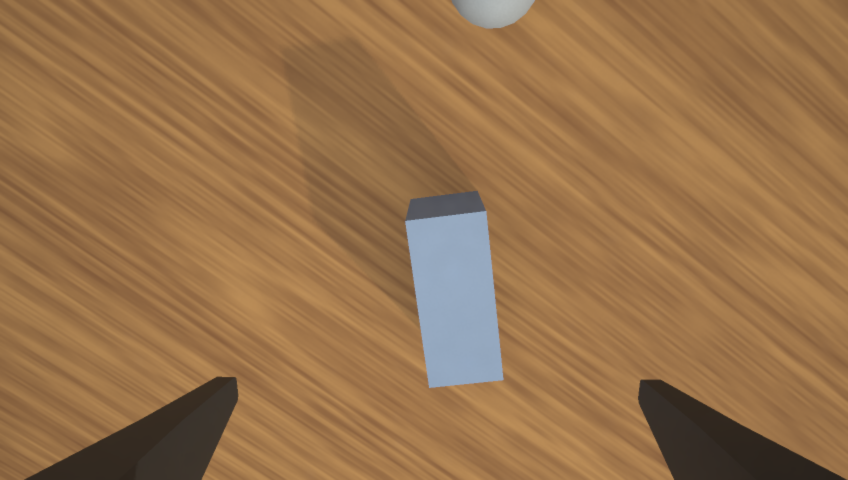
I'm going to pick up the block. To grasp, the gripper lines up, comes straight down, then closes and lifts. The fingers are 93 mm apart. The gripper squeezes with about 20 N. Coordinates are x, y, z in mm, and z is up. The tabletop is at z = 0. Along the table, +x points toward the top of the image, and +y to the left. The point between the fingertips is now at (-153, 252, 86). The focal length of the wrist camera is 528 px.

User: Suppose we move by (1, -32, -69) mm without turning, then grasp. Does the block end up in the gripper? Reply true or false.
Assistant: true

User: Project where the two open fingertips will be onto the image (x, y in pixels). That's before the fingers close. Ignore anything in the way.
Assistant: (396, 282) and (658, 283)

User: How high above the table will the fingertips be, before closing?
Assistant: 17 mm

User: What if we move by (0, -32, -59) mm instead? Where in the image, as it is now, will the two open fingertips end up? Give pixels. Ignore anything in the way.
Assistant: (394, 295) and (670, 296)

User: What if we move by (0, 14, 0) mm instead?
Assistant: (179, 386) and (579, 389)

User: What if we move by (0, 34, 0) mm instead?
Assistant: (95, 385) and (492, 387)

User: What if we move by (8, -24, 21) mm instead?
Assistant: (319, 408) and (816, 411)

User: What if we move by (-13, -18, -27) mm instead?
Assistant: (338, 376) and (664, 378)

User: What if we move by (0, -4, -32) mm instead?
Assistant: (290, 328) and (611, 329)

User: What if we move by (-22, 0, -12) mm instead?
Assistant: (261, 436) and (612, 439)
